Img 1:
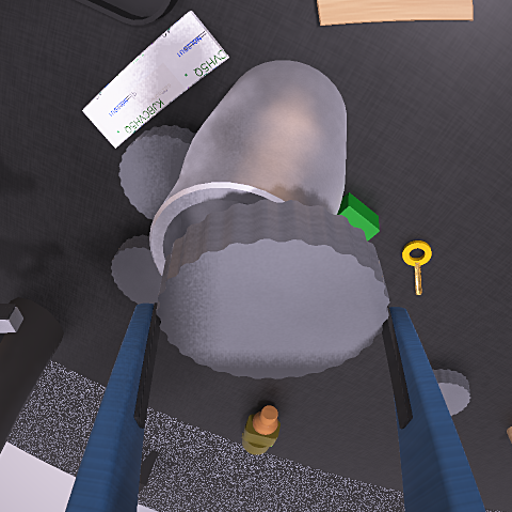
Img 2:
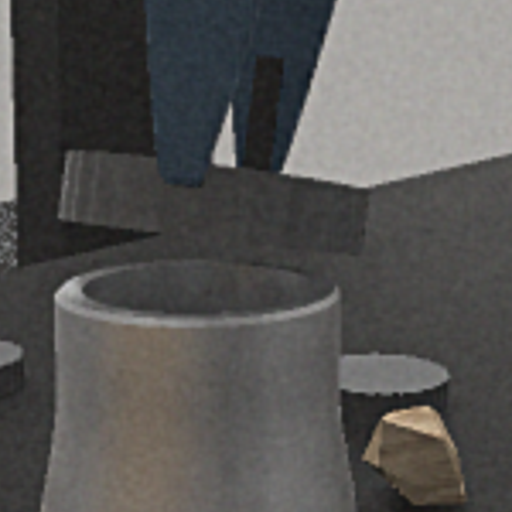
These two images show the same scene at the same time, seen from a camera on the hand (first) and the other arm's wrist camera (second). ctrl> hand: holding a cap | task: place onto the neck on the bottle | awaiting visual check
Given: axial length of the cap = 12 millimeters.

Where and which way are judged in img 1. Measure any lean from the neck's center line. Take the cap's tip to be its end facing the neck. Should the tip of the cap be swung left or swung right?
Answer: It should be swung right.
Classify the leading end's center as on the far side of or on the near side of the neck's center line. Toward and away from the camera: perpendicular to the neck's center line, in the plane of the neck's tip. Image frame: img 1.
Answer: Near side
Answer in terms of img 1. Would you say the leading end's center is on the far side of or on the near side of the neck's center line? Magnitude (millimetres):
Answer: 2.8 mm to the near side
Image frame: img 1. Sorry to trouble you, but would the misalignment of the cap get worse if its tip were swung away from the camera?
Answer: No
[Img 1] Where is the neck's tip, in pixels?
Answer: (233, 263)
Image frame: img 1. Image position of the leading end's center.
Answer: (272, 285)
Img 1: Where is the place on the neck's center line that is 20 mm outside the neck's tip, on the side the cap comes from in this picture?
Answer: (214, 316)
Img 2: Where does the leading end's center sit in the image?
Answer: (212, 237)
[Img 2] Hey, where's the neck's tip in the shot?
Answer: (199, 286)
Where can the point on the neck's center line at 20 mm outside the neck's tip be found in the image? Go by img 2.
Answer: (199, 175)
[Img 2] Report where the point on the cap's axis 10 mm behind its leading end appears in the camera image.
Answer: (218, 184)
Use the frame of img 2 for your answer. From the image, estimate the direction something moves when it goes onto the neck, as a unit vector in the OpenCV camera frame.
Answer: [-0.02, 0.99, 0.15]
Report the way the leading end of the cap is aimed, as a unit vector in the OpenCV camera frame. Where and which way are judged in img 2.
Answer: [-0.12, 0.99, -0.03]
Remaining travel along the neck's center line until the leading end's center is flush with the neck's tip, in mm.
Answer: 6.7 mm
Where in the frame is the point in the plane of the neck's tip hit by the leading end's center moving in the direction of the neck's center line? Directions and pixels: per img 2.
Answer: (212, 272)
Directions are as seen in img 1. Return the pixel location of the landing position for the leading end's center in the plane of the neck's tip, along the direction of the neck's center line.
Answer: (276, 268)
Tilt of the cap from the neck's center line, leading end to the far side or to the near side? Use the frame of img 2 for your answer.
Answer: Near side
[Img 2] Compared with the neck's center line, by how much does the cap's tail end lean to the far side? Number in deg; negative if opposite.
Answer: +9
